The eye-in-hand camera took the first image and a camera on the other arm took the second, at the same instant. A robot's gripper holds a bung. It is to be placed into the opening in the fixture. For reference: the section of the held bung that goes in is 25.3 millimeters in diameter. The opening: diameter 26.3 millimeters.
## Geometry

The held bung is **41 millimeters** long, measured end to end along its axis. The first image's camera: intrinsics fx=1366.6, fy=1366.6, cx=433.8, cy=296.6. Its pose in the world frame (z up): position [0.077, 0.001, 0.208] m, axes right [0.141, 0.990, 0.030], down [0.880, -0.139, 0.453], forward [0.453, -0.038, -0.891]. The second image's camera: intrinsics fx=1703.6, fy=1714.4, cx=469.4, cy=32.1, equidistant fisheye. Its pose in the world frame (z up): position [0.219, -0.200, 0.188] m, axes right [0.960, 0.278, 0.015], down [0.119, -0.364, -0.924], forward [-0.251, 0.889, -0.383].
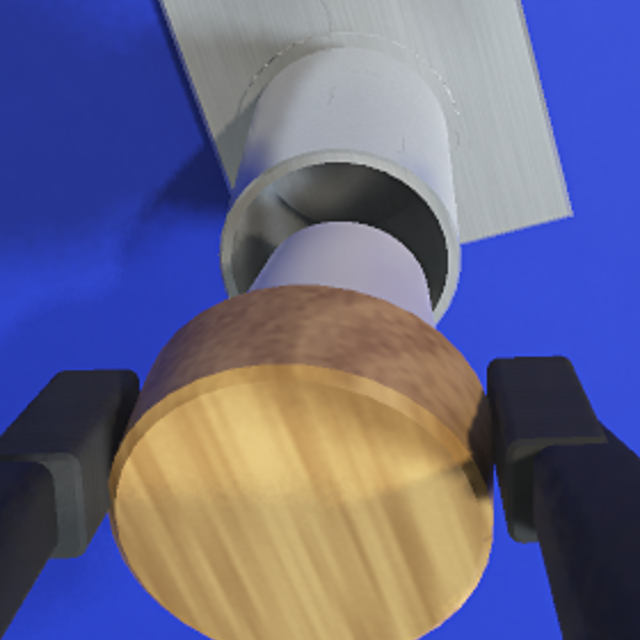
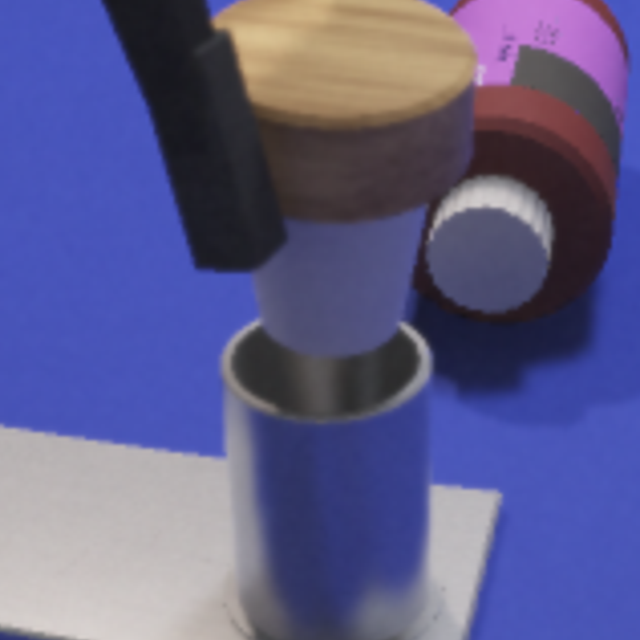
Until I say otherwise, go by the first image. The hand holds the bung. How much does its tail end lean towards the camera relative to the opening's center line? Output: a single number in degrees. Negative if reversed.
-5
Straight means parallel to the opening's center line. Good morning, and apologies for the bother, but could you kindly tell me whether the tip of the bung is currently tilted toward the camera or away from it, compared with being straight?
Toward
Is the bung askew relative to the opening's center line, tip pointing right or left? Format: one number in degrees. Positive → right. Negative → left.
4
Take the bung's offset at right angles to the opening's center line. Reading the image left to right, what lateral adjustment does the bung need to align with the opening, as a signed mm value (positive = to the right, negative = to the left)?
-1 mm
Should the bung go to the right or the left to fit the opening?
It should go to the left.
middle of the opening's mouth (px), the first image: (340, 263)
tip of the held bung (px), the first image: (344, 295)
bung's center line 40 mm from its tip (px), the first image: (300, 522)
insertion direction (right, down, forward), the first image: [-0.03, -0.45, 0.89]
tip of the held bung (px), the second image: (330, 311)
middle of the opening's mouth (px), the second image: (325, 358)
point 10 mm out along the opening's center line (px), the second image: (323, 296)
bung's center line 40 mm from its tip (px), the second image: (334, 53)
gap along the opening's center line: 7 mm
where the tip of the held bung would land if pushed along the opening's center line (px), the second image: (331, 357)
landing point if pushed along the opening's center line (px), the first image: (346, 267)
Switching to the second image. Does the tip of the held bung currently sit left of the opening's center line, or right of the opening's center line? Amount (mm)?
right, 1 mm
